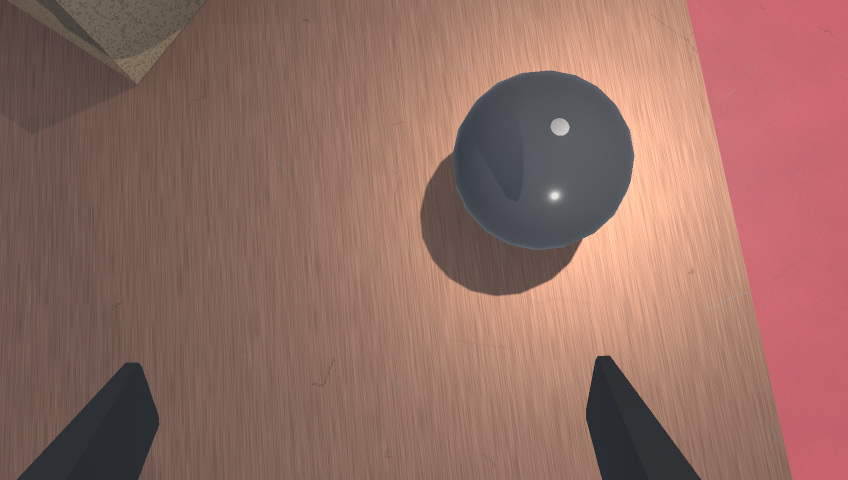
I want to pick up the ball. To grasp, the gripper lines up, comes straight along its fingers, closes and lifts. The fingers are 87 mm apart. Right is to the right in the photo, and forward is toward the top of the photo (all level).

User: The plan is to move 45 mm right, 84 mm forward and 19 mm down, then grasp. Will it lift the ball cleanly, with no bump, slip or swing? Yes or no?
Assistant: No
